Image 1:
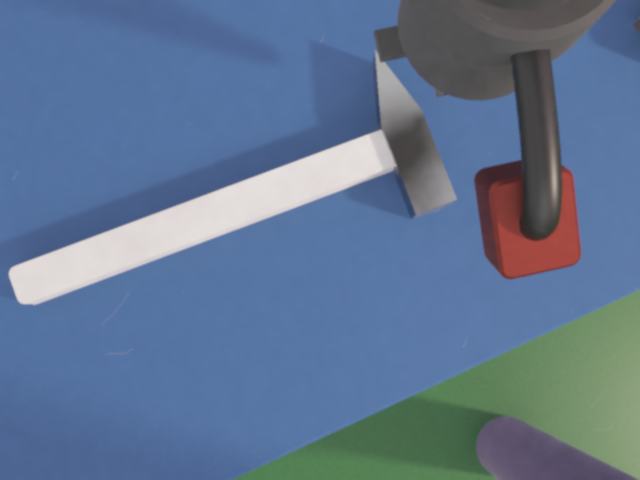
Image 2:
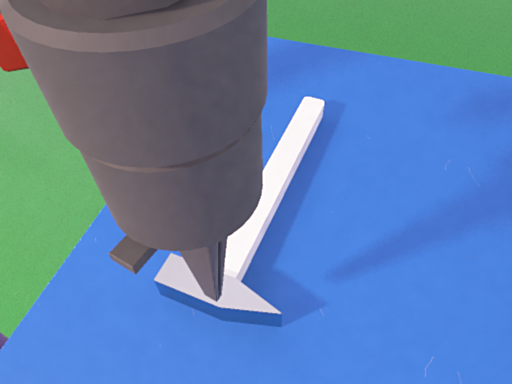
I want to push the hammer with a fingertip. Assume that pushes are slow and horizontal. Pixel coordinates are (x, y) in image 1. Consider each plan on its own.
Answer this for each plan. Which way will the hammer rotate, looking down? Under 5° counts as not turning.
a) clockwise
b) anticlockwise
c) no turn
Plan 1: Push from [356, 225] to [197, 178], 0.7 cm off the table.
a
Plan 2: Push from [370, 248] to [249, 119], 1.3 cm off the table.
a
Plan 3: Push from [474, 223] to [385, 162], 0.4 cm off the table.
c
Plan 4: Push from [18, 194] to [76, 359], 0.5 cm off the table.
b
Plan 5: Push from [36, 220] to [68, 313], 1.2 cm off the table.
b
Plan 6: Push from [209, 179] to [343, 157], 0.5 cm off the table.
b
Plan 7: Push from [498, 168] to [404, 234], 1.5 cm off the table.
a
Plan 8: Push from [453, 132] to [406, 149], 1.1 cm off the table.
c
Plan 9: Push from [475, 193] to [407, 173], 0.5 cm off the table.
a
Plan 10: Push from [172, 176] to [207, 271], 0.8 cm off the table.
b
